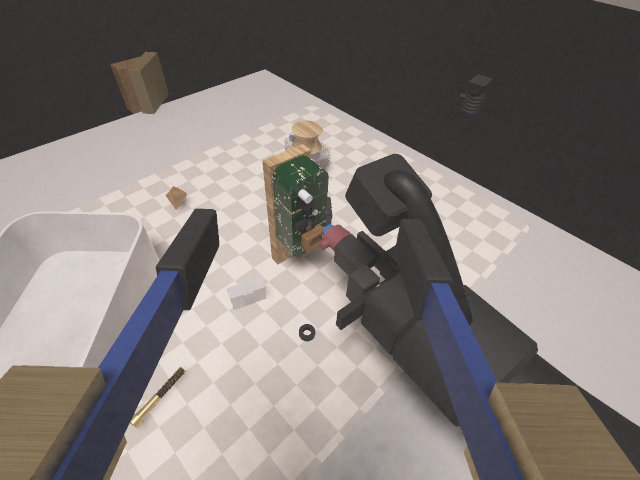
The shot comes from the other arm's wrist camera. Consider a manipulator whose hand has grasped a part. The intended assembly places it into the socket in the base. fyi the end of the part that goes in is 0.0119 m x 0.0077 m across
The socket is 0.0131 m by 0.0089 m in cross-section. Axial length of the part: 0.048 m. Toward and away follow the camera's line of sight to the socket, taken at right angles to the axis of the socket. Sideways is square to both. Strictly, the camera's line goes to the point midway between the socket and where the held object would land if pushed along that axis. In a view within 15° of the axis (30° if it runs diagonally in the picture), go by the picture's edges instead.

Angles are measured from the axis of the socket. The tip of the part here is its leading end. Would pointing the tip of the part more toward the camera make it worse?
Yes
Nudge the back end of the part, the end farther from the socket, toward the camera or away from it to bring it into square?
Toward the camera
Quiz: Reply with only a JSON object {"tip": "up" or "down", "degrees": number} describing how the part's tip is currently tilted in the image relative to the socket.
{"tip": "down", "degrees": 2}
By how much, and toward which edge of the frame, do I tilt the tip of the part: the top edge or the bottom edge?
2° toward the top edge
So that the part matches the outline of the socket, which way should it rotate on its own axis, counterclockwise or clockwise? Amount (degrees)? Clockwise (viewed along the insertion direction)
Unclear from this view: somewhere between 5° clockwise and 26° counterclockwise. A closer look or another angle would help.
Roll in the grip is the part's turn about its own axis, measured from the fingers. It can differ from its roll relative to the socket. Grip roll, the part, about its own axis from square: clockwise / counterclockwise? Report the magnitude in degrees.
Hard to tell from this view: somewhere between 16° clockwise and 15° counterclockwise. I'd look again from closer, or from another side.
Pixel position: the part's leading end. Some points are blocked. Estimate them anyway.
(326, 228)
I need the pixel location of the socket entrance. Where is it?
(316, 241)
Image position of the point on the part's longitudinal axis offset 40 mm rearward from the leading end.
(362, 259)
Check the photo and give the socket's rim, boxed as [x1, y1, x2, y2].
[310, 235, 322, 246]
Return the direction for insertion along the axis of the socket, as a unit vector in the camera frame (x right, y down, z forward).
[-0.62, -0.60, 0.51]
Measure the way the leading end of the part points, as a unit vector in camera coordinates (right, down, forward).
[-0.67, -0.59, 0.45]
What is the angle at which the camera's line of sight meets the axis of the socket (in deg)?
59°
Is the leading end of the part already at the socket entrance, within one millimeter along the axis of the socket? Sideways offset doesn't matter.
yes
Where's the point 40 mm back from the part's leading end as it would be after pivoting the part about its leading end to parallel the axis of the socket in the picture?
(360, 259)
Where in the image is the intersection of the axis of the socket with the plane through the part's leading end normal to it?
(316, 241)
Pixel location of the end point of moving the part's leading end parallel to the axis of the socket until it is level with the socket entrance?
(326, 228)
